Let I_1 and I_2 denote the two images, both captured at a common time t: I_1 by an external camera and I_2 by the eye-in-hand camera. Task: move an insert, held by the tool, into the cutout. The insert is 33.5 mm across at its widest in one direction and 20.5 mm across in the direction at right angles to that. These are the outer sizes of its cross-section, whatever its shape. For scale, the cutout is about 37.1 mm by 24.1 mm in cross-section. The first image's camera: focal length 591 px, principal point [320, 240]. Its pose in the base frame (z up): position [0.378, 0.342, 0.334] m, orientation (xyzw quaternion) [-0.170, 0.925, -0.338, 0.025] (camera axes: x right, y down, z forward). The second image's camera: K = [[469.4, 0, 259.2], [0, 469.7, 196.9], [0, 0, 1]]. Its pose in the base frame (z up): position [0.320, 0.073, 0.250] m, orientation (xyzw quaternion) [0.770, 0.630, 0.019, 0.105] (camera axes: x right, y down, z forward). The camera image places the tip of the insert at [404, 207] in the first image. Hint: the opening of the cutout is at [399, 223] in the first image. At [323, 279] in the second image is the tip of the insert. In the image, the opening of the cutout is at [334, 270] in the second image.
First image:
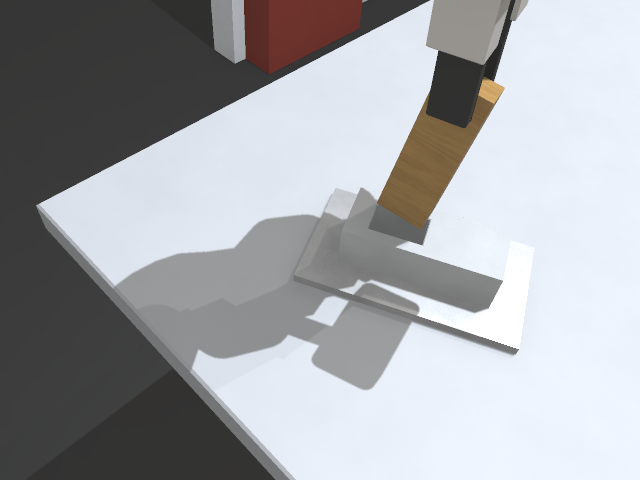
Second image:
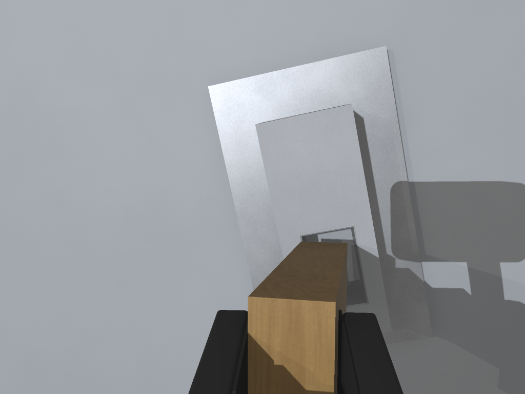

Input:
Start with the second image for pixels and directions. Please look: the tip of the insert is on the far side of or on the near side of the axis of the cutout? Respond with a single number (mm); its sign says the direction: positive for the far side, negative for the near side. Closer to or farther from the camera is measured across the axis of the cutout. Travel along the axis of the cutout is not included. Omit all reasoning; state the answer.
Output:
0.3
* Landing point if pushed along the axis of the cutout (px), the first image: [402, 218]
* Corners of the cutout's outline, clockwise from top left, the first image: [378, 203], [430, 219], [422, 244], [368, 228]
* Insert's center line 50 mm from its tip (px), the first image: [434, 152]
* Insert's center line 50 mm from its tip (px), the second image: [312, 310]
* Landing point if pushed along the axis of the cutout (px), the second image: [322, 271]
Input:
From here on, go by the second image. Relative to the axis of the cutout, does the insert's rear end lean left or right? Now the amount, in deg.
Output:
Left, 5.0°
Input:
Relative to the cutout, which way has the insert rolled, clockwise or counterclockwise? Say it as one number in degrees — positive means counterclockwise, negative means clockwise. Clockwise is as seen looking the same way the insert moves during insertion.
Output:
-11.3
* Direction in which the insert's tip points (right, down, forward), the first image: [-0.25, 0.63, 0.74]
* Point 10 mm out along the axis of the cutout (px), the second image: [335, 277]
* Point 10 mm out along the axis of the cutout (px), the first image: [402, 213]
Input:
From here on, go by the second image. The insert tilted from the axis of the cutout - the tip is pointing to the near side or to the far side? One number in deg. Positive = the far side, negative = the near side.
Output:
9.3
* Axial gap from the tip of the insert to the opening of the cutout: 10.3 mm
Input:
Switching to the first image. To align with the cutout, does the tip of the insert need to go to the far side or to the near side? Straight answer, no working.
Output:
Near side
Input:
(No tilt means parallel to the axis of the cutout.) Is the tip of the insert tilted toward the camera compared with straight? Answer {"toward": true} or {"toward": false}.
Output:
{"toward": true}
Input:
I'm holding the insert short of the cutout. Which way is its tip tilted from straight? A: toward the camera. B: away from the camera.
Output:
A
